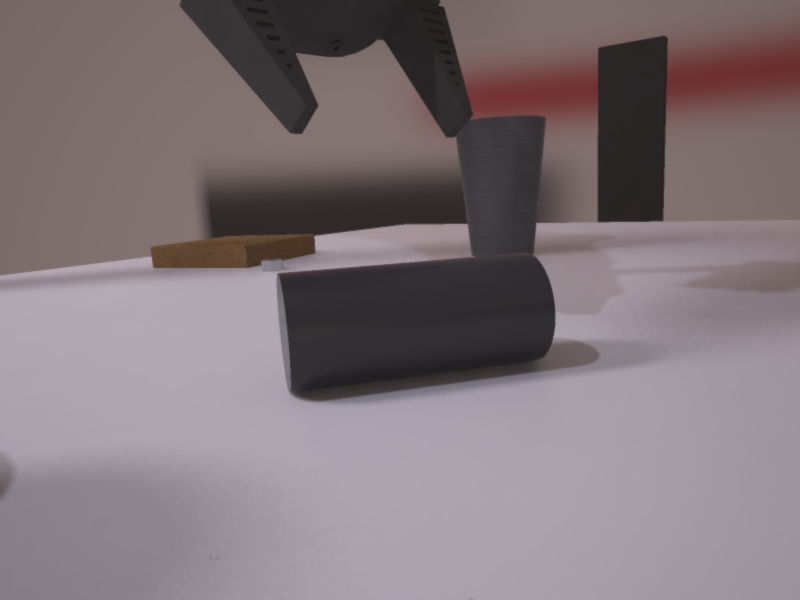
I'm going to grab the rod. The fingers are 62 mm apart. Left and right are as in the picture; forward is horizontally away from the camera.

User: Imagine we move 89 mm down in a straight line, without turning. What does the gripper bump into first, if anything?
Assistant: The rod
